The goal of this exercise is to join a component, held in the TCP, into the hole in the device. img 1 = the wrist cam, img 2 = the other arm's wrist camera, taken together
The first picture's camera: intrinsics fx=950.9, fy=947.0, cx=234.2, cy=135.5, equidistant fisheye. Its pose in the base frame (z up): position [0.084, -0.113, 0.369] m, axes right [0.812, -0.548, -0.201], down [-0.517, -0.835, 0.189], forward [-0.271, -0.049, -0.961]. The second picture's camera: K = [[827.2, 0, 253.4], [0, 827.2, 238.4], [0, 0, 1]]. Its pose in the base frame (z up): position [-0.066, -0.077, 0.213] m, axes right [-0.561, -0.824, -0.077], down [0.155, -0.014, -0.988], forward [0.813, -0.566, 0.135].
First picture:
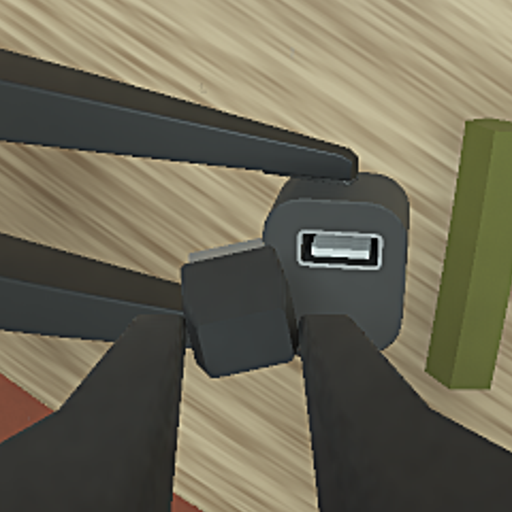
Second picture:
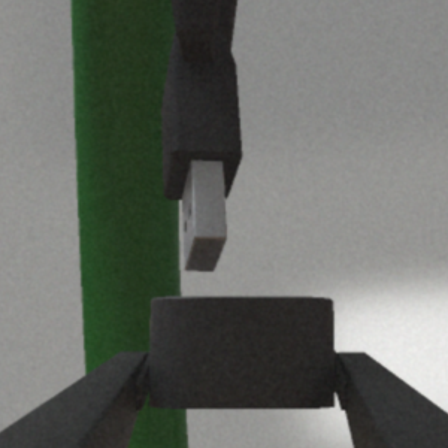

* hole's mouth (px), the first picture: (339,250)
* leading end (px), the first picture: (227,257)
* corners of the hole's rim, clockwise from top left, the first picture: (301,233), (379,237), (377,266), (301,262)
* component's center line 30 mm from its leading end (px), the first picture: (243,331)
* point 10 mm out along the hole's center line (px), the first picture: (333,274)
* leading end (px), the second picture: (205,256)
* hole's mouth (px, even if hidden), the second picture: (208,301)
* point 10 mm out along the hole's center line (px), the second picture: (209,239)
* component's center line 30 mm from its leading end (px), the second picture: (197,76)
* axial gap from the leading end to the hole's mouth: 5.3 mm
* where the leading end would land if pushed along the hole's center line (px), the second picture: (204,293)
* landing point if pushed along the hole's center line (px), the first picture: (234,245)

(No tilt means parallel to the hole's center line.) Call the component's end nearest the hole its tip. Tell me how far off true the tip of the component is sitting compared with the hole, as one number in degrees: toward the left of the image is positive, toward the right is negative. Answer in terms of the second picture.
-2.9°

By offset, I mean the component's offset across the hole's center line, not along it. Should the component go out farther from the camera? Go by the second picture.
Yes

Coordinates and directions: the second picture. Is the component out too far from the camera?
No

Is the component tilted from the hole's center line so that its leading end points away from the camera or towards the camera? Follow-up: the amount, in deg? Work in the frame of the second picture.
towards, 16.2°

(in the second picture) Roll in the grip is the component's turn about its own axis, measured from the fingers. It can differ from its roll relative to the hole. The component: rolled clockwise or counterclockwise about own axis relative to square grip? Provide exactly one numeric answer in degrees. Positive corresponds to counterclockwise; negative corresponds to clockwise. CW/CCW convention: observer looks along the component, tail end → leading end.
11.7

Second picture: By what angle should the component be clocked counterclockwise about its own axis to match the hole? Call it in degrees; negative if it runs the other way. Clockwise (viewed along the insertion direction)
-11.6

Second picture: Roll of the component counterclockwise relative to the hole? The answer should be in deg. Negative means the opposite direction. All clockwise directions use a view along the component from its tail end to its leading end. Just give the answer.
11.6

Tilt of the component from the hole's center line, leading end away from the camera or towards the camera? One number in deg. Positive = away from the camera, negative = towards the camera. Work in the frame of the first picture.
9.2

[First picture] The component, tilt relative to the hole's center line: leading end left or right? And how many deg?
left, 13.7°

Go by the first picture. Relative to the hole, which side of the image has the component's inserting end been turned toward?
Left
